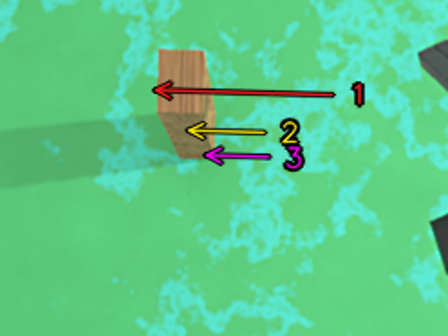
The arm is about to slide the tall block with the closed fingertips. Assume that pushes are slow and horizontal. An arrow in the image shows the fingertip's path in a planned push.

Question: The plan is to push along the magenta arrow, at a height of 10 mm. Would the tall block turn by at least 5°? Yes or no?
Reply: Yes
